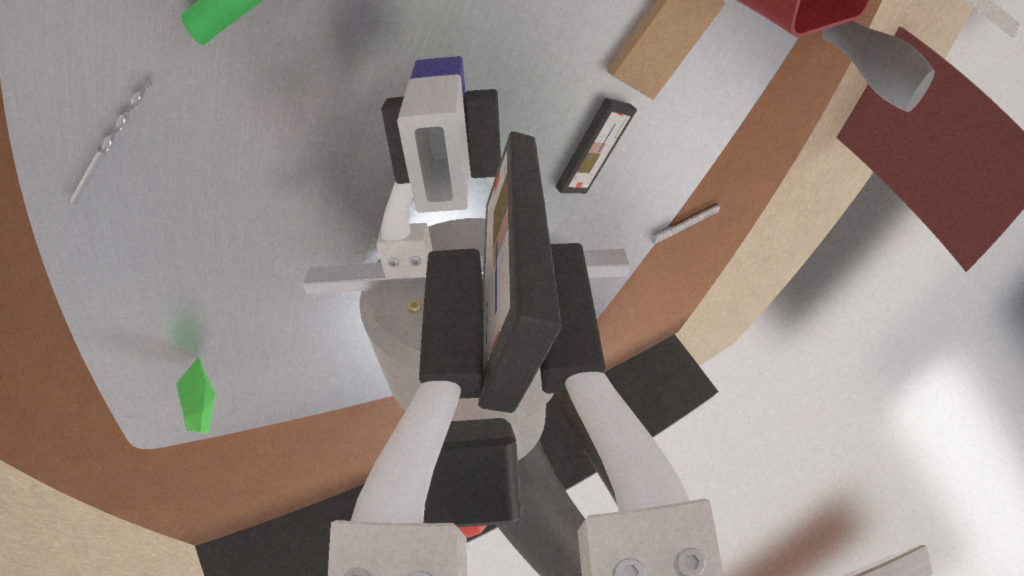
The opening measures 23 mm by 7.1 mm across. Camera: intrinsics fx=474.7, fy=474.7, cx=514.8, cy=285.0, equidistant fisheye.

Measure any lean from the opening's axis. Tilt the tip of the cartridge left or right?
Left
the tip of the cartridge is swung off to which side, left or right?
right
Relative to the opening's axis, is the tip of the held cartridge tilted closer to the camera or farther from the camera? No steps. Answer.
farther
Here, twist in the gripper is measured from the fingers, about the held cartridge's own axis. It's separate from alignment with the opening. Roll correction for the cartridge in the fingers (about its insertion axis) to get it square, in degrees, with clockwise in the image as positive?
-19°
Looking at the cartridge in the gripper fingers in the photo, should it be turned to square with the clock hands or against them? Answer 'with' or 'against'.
against
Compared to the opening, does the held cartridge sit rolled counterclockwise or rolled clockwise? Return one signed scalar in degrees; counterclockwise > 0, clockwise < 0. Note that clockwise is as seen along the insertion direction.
-19
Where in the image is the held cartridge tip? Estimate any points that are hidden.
[509, 172]
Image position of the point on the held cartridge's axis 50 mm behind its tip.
[514, 320]
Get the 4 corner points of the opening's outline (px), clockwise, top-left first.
[413, 128], [443, 126], [453, 200], [427, 202]
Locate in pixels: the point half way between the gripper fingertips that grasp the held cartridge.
[505, 259]
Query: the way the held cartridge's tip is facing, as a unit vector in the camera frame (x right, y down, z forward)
[-0.02, -0.67, 0.75]
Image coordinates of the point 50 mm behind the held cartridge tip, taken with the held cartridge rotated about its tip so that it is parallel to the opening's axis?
[523, 346]
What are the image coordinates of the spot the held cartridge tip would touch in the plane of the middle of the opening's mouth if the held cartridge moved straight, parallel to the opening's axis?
[509, 166]
